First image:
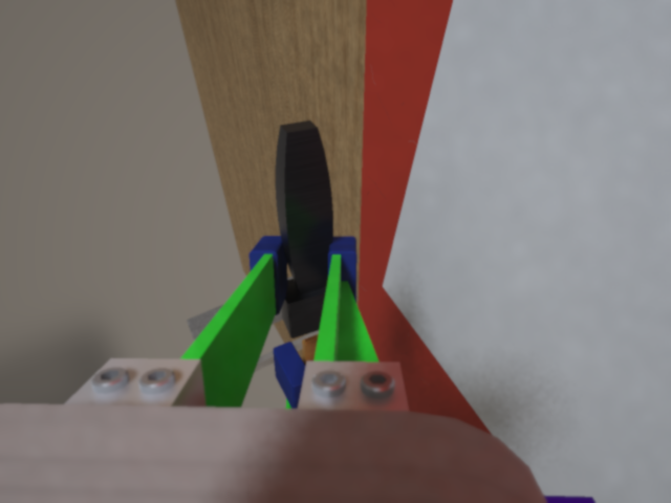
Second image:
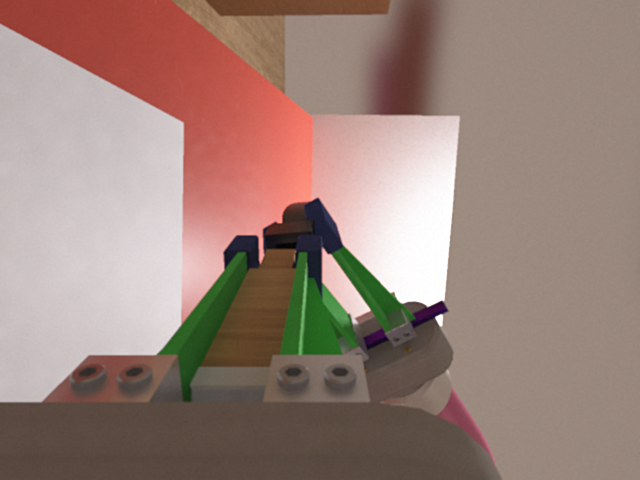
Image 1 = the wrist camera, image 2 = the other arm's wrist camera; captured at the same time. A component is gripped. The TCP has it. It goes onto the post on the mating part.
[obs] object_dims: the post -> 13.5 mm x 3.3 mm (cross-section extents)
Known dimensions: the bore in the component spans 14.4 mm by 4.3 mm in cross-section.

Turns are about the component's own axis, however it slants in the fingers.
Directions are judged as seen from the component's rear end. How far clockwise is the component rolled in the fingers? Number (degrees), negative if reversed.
-25
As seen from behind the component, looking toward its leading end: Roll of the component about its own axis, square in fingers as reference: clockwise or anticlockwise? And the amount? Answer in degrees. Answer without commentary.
anticlockwise, 25 degrees
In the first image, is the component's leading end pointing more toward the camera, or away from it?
away
